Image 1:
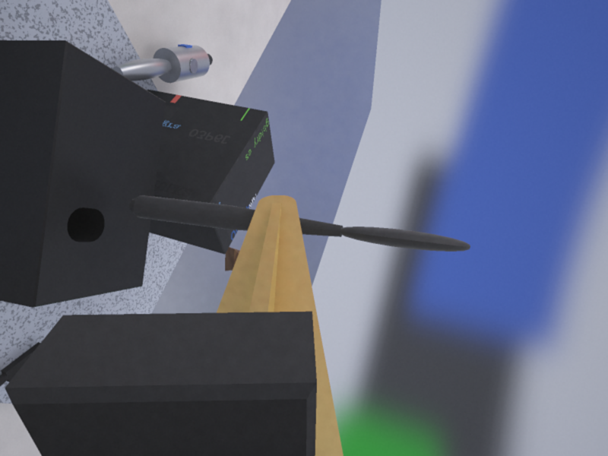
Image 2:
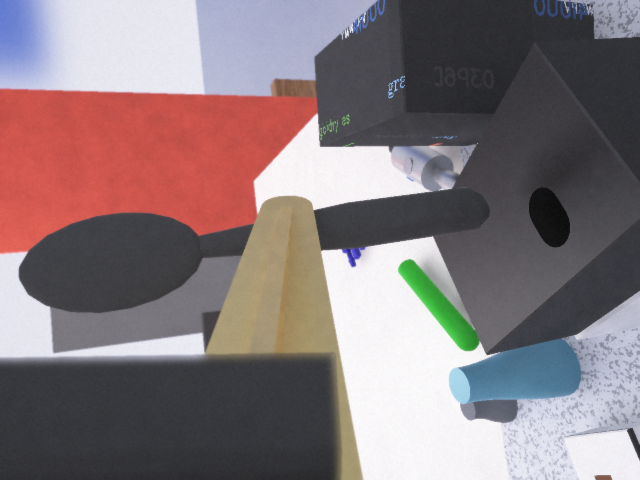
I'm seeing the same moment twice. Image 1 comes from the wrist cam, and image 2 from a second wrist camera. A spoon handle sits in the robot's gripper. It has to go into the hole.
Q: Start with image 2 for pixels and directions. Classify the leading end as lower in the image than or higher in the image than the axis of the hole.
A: Higher
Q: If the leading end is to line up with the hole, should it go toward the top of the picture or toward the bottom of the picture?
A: Down
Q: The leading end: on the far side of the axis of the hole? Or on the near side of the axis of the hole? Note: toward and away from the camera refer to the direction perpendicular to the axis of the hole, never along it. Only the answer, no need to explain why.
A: Far side
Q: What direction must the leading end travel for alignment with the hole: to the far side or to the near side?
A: Near side
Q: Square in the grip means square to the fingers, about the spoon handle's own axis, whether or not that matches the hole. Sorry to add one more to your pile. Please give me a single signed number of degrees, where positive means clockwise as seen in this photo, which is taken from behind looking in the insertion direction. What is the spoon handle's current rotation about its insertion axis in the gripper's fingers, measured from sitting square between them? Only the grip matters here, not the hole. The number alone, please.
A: 28.4
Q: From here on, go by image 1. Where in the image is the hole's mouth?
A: (87,225)
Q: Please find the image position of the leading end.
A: (136,205)
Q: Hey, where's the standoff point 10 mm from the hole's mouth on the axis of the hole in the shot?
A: (110,228)
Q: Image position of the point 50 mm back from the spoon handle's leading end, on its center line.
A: (255,220)
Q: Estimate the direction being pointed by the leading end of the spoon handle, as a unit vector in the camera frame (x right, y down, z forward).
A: [-0.97, -0.12, 0.23]
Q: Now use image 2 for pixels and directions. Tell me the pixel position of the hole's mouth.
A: (548,217)
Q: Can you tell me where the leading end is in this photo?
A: (482,206)
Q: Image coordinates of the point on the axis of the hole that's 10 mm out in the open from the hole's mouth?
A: (516,222)
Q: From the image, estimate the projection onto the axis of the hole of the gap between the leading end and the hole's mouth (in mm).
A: 10.3 mm
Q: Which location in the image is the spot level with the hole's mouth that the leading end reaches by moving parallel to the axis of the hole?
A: (512,202)
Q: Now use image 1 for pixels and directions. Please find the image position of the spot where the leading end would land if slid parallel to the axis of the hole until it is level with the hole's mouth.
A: (114,203)
